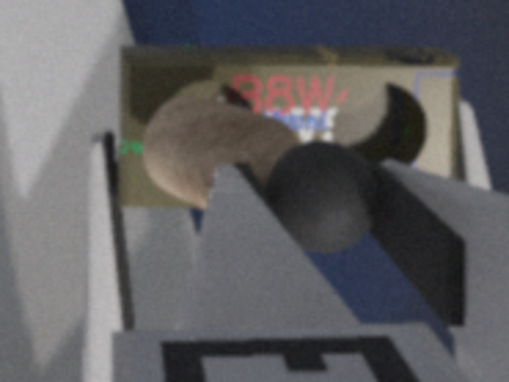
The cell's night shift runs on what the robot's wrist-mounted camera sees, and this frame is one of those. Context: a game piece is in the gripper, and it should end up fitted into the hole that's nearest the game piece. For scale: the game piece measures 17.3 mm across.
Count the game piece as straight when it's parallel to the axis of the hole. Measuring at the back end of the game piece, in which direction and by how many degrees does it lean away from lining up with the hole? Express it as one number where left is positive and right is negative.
-25°
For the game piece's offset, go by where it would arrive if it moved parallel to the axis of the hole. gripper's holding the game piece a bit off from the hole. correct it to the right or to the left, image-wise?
to the right
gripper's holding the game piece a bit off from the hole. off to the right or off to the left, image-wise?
to the left
